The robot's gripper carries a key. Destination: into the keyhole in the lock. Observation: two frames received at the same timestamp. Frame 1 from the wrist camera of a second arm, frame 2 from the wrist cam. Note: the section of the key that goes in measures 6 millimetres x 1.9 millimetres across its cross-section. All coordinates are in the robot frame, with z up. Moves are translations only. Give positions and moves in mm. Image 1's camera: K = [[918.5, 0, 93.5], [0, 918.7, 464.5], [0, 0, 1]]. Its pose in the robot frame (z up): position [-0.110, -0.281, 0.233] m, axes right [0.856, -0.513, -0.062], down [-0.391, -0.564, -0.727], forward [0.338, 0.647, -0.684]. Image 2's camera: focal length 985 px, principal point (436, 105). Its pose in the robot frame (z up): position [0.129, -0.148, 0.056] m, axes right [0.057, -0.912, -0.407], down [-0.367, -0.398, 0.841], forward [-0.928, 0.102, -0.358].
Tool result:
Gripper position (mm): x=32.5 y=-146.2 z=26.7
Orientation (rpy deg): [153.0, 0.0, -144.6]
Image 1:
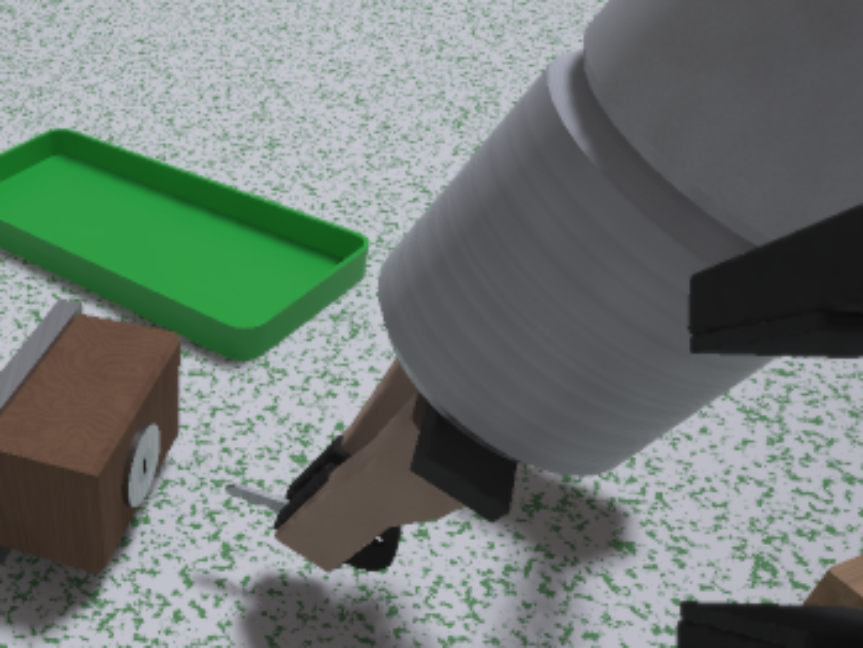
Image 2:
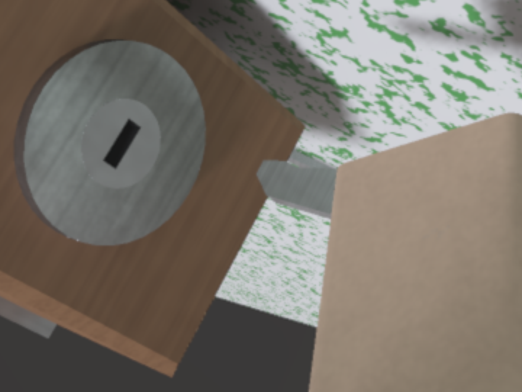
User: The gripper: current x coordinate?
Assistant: 32.5 mm
